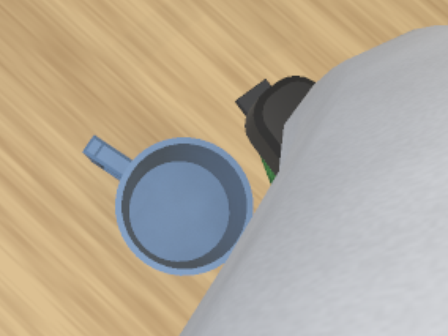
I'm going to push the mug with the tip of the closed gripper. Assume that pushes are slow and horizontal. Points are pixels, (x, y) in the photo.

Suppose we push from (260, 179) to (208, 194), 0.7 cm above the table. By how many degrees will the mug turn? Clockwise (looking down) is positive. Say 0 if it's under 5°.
0
